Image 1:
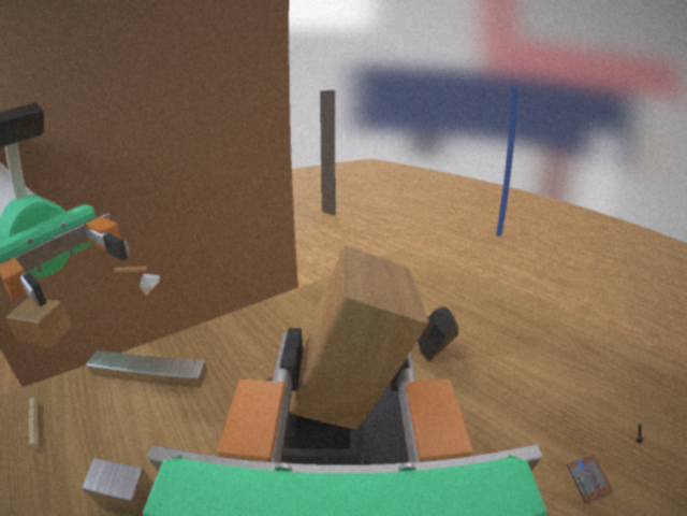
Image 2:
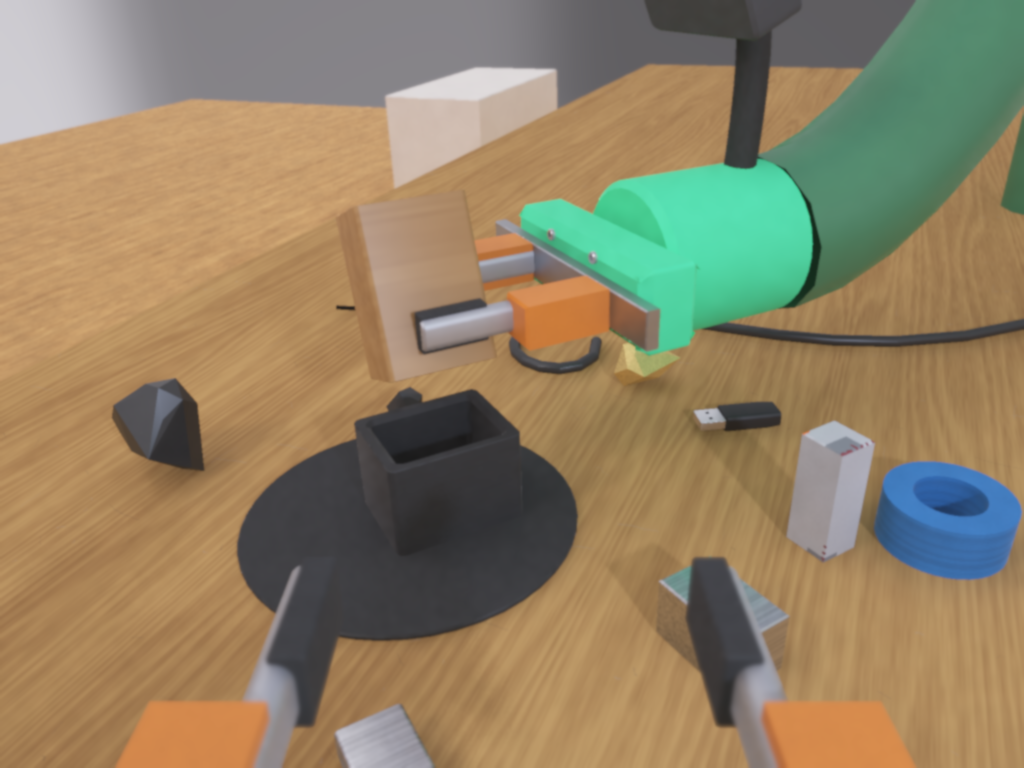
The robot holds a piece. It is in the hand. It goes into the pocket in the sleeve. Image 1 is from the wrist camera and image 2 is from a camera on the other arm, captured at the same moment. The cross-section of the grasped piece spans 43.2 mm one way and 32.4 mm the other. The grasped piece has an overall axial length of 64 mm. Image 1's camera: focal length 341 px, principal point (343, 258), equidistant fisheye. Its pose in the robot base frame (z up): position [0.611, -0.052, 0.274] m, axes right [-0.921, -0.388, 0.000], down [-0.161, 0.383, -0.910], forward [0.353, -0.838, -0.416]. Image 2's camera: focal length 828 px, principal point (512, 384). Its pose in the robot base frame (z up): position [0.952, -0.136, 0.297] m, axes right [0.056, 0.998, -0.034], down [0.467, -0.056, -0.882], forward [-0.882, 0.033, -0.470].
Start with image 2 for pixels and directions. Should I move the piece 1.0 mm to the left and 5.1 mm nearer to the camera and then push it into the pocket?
Not yet. Tilt the piece's top 7° to the right and 21° nearer to the camera, pivoting on its leading end. Then make that move, and guide it straight in.
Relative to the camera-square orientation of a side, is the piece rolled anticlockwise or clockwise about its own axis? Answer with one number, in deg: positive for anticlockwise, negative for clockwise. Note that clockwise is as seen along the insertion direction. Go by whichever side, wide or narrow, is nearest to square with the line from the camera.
17
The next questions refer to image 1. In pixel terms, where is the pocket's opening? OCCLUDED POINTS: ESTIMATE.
(319, 413)
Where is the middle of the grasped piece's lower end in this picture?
(326, 387)
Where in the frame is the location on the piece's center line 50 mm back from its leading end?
(368, 307)
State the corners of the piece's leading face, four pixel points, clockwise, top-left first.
(298, 349), (356, 366), (358, 430), (288, 413)
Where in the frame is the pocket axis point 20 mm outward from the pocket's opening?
(317, 388)
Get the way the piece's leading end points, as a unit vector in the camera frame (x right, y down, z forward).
[-0.37, 0.84, 0.39]
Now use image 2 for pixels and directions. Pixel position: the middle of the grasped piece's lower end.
(432, 368)
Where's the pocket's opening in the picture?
(435, 426)
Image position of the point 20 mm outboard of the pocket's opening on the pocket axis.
(431, 382)
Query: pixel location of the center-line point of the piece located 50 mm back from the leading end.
(406, 239)
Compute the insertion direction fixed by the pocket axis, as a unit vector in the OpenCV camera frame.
[0.03, 0.88, 0.47]
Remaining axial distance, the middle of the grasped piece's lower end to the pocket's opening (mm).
23.4 mm
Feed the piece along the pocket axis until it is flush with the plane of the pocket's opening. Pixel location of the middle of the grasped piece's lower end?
(437, 420)
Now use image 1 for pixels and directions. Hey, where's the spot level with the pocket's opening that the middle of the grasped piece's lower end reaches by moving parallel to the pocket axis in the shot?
(327, 417)
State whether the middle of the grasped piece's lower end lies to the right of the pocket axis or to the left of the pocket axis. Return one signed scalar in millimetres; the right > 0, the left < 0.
4.2
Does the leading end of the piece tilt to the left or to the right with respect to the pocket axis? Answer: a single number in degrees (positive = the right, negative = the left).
-21
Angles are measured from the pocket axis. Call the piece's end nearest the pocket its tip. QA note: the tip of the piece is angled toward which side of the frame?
Left
